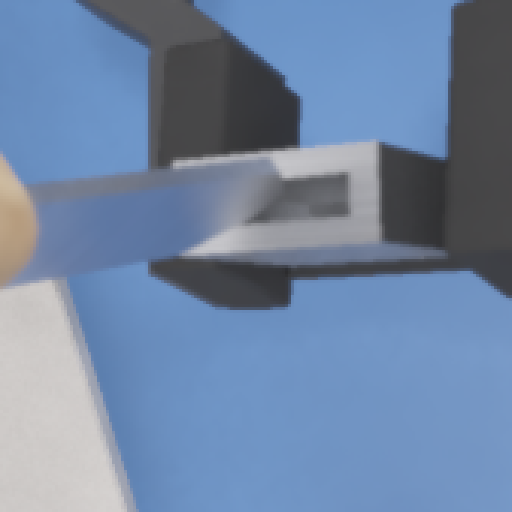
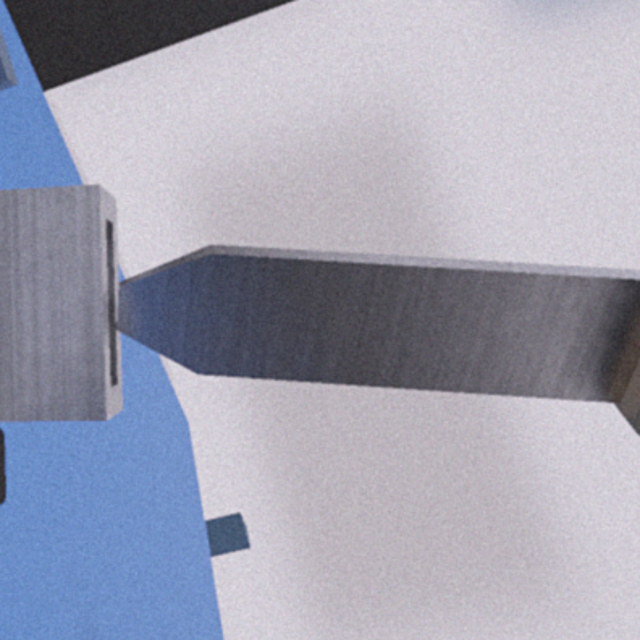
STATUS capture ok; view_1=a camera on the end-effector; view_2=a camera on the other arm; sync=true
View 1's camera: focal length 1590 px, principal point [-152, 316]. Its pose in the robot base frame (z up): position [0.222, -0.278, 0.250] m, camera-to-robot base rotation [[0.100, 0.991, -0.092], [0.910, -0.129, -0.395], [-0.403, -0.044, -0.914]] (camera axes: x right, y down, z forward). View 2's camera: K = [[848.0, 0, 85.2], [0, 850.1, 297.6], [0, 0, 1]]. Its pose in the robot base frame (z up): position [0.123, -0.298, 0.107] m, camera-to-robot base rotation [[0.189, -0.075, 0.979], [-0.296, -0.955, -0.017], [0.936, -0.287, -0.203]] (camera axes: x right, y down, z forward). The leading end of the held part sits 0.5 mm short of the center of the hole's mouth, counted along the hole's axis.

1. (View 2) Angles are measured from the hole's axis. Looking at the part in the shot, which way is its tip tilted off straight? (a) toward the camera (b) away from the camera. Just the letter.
a
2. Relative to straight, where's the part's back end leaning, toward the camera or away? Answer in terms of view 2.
It's leaning away from the camera.
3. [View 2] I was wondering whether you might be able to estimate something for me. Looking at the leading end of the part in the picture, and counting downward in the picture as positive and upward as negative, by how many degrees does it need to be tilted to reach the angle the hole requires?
+6°
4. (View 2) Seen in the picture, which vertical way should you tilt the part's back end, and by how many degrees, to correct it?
Up, 6°
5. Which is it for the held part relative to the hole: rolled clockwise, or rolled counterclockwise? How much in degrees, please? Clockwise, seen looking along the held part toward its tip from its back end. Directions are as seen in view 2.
32° counterclockwise
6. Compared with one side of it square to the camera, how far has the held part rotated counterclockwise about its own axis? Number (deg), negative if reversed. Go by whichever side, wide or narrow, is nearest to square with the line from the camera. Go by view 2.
31
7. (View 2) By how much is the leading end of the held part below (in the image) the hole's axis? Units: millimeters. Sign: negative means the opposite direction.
0.3
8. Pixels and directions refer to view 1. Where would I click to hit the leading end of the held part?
[266, 200]
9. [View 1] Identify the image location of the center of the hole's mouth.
[271, 200]
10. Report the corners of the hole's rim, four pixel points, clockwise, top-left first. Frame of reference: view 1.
[197, 185], [349, 171], [350, 215], [198, 227]
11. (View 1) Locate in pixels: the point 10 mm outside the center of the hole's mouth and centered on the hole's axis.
[226, 193]
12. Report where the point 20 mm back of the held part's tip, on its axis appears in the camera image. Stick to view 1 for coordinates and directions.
[153, 217]
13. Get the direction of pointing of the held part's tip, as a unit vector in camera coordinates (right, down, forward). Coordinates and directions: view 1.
[0.68, -0.13, 0.72]
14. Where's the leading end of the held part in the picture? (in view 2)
[117, 306]
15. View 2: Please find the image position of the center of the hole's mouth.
[111, 303]
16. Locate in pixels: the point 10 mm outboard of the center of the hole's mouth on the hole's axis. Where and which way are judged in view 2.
[220, 299]
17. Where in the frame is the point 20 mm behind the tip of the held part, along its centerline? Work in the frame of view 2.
[335, 320]
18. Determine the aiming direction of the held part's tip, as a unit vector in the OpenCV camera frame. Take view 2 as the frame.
[-1.00, -0.06, 0.06]
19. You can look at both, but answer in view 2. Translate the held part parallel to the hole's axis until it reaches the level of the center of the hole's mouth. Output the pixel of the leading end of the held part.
[111, 306]
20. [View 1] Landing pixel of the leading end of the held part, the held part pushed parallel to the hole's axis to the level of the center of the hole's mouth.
[268, 200]
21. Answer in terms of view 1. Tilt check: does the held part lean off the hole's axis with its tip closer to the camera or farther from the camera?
closer
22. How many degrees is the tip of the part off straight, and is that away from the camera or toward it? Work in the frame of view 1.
3°, toward the camera
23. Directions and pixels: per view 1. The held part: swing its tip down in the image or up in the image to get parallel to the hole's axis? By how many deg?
9° down
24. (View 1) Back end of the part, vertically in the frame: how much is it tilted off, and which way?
9°, down
